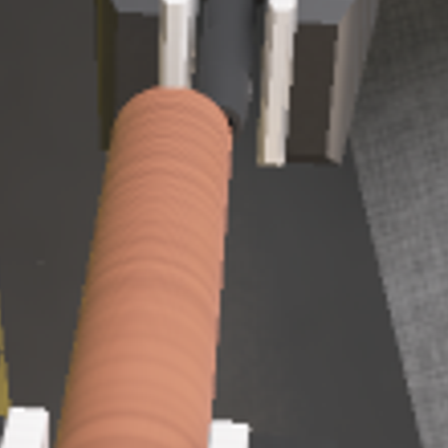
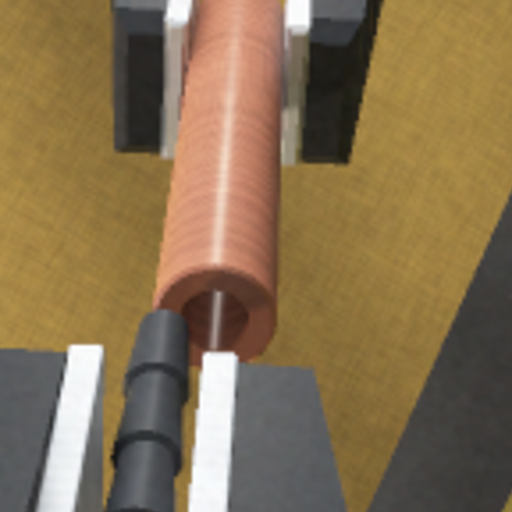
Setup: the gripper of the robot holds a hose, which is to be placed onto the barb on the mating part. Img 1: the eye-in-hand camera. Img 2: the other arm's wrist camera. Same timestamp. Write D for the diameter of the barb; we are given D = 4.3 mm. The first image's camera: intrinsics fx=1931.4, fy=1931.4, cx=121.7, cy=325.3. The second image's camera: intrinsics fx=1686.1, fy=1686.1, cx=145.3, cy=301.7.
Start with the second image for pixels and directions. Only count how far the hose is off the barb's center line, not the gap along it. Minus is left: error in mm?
3.2 mm

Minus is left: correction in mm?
-3.2 mm

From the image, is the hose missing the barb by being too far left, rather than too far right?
No

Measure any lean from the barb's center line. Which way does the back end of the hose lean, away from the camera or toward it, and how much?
Away from the camera, 2 degrees.

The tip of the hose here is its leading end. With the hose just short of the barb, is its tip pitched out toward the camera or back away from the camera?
Out toward the camera
